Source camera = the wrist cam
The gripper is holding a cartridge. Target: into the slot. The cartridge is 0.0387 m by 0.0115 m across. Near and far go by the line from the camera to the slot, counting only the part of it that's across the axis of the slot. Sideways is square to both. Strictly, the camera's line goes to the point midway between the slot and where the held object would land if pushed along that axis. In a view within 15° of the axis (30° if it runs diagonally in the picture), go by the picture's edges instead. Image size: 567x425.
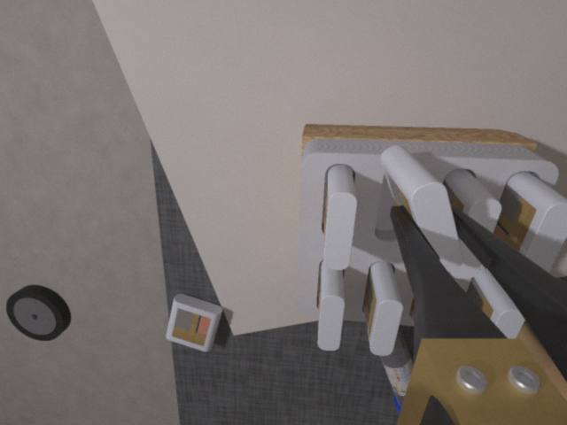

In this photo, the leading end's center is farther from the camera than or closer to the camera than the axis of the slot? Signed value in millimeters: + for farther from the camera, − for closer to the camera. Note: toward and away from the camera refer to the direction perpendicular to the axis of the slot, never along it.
-13
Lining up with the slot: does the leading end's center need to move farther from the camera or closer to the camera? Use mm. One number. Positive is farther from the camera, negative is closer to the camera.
13
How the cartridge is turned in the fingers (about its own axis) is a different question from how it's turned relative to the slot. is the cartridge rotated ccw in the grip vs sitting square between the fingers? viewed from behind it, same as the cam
yes
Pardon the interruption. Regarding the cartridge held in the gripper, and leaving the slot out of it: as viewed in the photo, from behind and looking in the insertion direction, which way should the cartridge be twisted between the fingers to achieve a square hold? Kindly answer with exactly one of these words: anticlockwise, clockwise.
clockwise
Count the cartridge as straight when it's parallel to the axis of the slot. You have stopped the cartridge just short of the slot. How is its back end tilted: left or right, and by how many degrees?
Right, 6°
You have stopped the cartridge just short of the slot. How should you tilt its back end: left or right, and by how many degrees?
Left, 6°
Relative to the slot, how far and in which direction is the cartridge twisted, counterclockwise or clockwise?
It's twisted 25° counterclockwise.
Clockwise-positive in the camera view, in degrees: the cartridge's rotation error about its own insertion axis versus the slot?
-25°
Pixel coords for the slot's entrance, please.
(393, 206)
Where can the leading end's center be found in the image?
(402, 185)
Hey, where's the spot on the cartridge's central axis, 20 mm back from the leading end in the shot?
(418, 205)
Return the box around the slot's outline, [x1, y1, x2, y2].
[374, 166, 414, 241]
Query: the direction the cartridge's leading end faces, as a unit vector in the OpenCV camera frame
[0.00, -0.48, 0.87]
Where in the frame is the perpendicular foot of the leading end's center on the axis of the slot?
(396, 213)
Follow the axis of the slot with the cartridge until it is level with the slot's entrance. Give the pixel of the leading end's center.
(399, 178)
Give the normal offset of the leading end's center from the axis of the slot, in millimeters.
15
